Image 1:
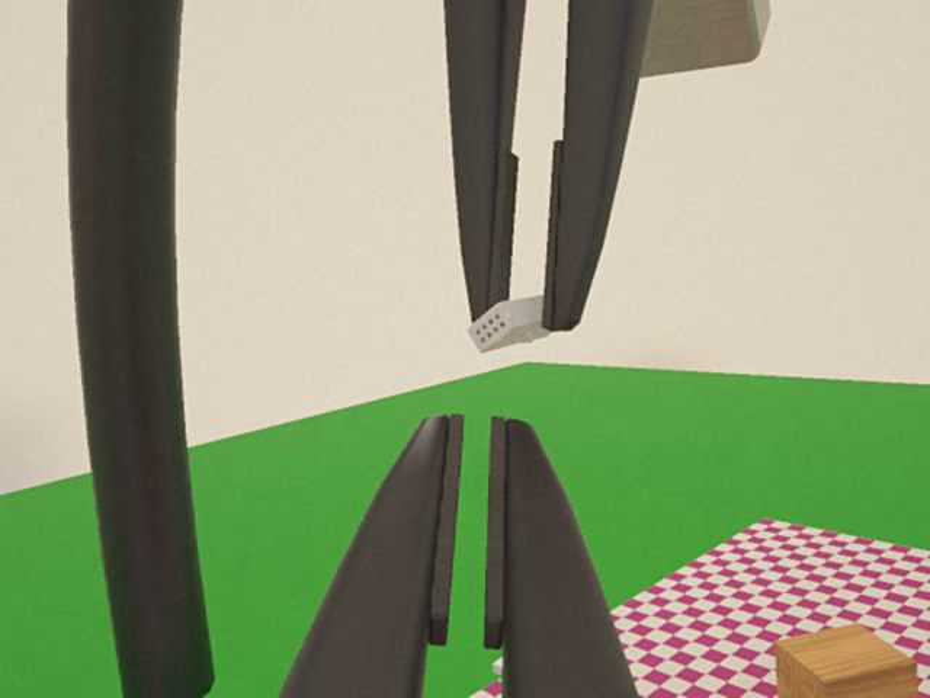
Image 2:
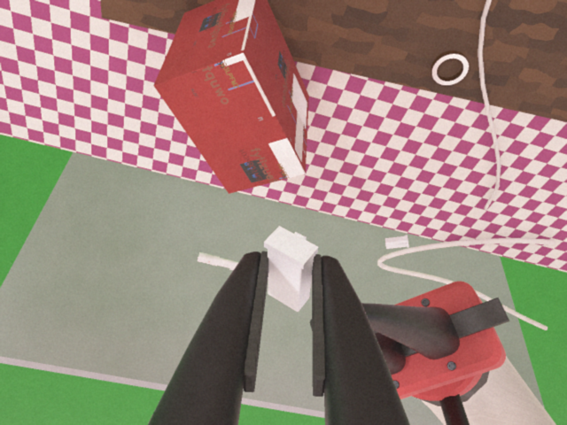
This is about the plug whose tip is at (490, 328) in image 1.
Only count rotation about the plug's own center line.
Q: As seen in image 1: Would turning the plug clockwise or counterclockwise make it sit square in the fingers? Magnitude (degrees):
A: 32° clockwise
